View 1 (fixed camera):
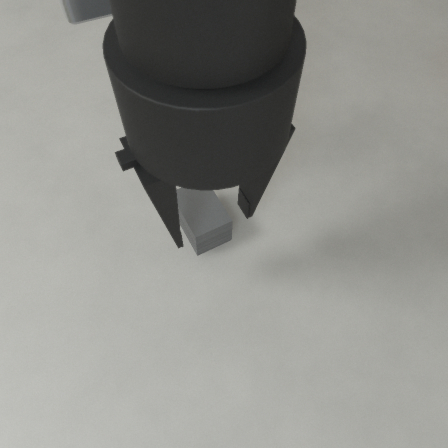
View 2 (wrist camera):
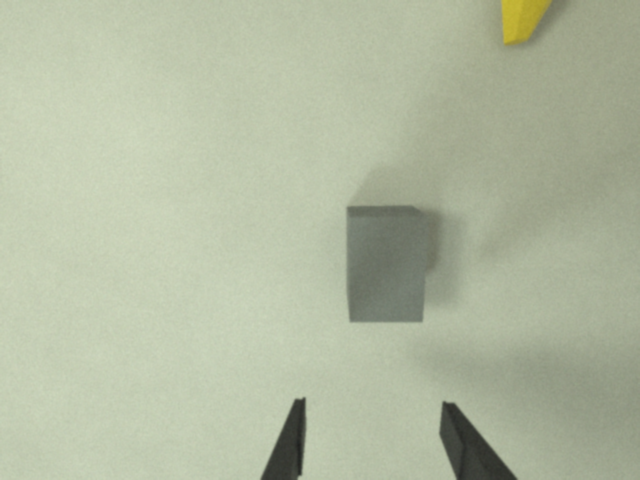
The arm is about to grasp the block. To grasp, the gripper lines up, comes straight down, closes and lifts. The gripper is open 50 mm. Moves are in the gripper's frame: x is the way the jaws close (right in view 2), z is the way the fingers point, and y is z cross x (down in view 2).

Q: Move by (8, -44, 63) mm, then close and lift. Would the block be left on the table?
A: No.
